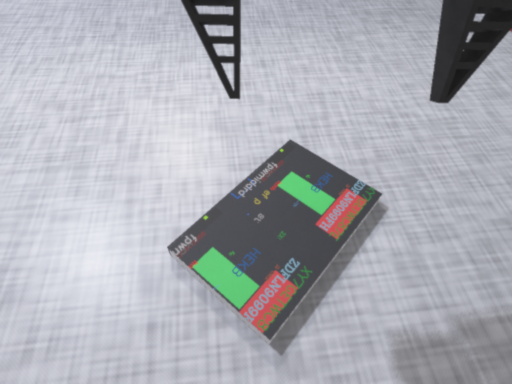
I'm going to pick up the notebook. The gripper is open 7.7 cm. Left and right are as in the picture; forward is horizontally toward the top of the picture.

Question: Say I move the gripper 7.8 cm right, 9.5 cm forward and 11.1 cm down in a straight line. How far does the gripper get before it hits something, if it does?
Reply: All the way
